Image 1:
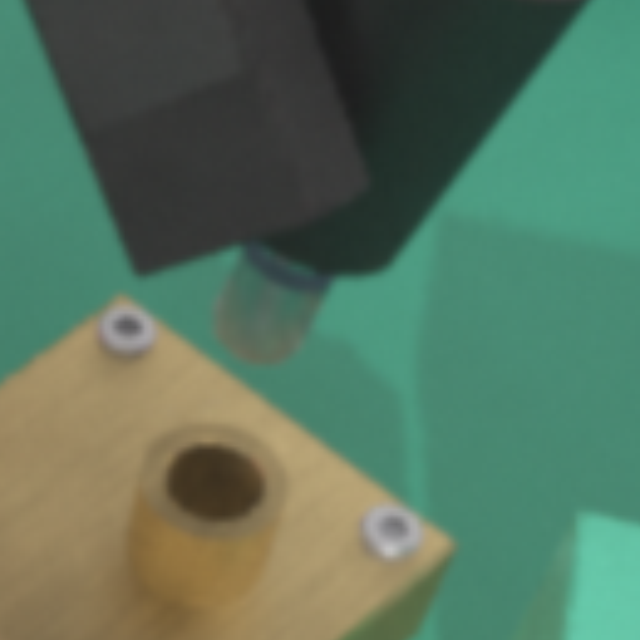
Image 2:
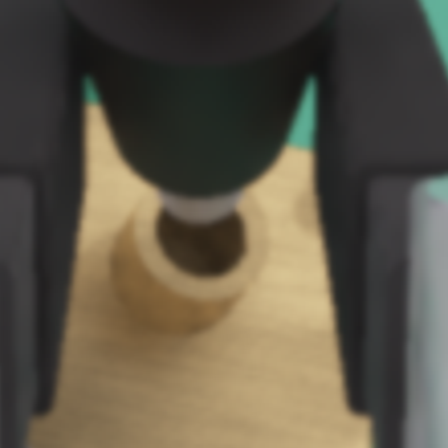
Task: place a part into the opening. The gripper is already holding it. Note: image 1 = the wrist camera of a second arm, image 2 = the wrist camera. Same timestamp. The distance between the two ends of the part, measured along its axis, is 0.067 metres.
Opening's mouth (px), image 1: (214, 480)
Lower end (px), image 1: (251, 339)
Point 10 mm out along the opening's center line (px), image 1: (230, 416)
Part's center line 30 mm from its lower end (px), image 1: (383, 71)
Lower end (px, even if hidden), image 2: (200, 188)
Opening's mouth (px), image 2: (202, 231)
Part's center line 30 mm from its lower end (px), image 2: (200, 29)
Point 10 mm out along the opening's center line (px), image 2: (228, 196)
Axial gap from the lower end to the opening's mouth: 15.8 mm
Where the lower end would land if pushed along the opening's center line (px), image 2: (161, 245)
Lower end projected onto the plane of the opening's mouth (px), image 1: (223, 443)
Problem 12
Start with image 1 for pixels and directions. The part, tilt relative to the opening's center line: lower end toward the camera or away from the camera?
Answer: Toward
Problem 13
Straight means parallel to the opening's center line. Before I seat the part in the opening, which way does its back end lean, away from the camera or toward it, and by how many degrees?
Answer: Away from the camera, by 13 degrees.
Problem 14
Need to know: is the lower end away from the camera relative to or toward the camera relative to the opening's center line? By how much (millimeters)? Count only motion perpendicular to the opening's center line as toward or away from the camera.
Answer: Away, 5.1 mm
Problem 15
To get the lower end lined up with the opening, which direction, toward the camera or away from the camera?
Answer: Toward
